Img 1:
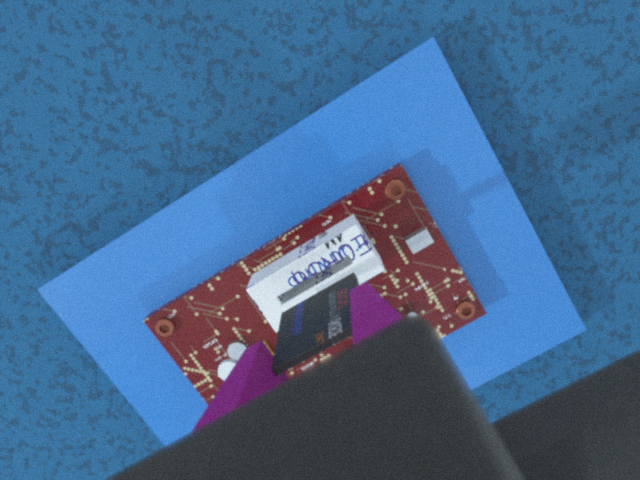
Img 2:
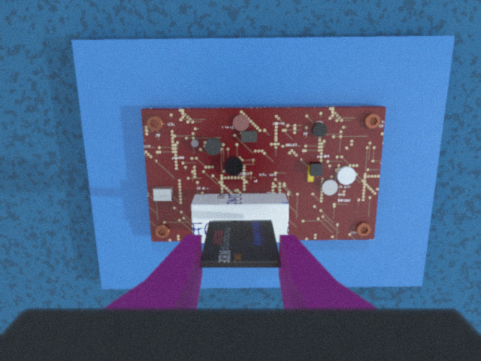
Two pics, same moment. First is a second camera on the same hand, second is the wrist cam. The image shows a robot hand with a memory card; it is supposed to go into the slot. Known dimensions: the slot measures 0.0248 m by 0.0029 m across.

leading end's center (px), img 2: [240, 224]
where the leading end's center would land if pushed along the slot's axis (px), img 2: [240, 218]
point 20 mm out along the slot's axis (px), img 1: [314, 307]
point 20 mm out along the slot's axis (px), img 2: [240, 245]
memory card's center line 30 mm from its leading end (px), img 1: [318, 344]
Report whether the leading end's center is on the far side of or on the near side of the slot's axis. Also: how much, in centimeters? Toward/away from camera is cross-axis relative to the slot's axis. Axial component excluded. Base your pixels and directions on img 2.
near side, 0.25 cm
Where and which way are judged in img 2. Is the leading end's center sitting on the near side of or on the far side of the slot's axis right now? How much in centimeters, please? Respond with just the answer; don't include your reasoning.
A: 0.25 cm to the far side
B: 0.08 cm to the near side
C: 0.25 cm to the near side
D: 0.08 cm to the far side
C
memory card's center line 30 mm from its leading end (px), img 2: [240, 261]
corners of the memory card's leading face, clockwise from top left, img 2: [208, 221], [272, 221], [272, 226], [208, 226]
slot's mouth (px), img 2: [240, 224]
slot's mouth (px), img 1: [315, 280]
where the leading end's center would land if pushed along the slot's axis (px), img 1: [319, 287]
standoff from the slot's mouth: 0.64 cm
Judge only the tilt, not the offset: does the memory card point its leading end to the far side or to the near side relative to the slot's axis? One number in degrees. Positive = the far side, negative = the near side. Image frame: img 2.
0.0
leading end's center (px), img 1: [319, 295]
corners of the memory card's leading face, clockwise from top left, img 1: [281, 312], [353, 271], [357, 277], [285, 318]
